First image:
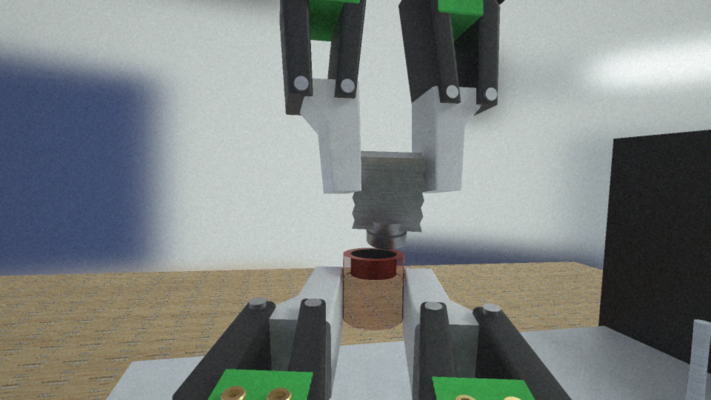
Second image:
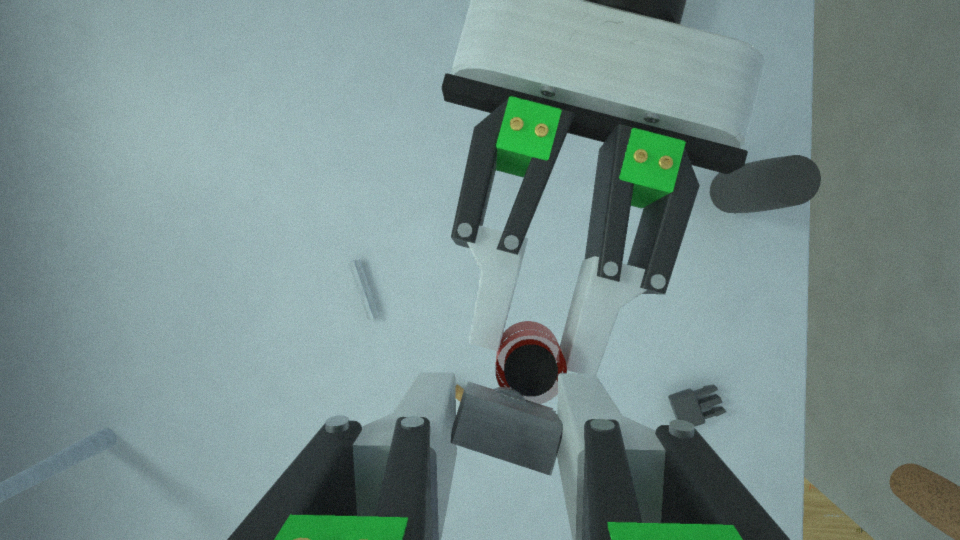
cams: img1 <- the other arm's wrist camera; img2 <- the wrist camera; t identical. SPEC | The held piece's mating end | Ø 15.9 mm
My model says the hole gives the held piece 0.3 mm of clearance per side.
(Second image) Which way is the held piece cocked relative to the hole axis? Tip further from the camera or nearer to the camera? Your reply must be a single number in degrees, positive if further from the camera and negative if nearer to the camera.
13

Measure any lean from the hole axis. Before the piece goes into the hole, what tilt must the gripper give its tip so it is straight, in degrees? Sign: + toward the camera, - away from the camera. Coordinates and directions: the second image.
+13°

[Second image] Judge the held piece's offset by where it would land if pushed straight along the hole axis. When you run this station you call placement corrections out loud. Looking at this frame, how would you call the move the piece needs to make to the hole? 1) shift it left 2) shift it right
2

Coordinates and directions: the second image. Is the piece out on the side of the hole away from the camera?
Yes

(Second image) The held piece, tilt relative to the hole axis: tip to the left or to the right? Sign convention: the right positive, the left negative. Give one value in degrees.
-3

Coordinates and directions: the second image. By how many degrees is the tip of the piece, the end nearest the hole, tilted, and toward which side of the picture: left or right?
3° to the left

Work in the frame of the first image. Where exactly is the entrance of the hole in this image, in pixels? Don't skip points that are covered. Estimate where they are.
(373, 253)

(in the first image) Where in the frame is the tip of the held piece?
(386, 241)

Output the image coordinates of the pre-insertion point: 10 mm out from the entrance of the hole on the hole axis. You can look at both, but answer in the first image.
(374, 225)

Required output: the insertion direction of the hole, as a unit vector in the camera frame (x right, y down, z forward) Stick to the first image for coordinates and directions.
[-0.01, 1.00, 0.07]

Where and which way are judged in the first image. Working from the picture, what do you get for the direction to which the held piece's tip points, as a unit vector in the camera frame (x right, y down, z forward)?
[-0.02, 0.96, 0.29]

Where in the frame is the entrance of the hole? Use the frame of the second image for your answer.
(530, 370)

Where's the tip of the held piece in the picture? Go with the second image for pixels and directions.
(503, 413)

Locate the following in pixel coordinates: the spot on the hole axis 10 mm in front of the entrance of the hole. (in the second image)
(532, 380)

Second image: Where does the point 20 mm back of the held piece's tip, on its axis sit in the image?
(505, 423)

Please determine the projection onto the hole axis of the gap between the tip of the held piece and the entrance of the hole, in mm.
1.8

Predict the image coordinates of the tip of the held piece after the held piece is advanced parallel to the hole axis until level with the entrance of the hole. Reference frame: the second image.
(503, 410)

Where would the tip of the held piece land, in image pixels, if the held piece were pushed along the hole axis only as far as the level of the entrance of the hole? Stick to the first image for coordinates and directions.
(386, 246)

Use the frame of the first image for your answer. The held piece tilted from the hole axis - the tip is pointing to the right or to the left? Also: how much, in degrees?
1 deg left
